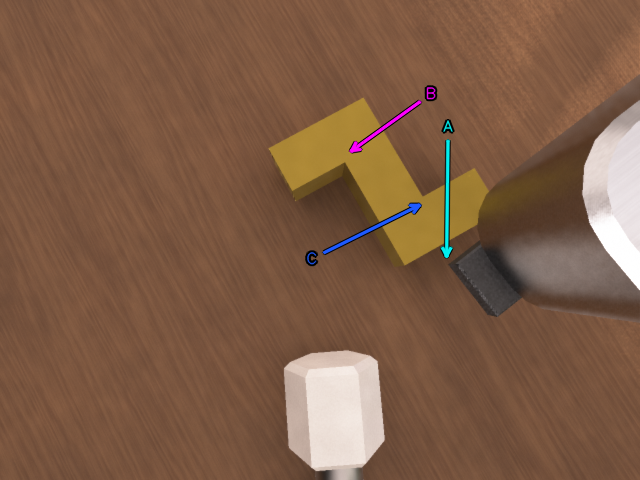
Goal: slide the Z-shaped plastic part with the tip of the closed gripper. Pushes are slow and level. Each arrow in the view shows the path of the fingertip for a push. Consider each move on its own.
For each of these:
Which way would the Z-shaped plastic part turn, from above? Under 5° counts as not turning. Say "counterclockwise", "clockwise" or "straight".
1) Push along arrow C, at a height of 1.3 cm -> counterclockwise
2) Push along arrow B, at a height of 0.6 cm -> counterclockwise
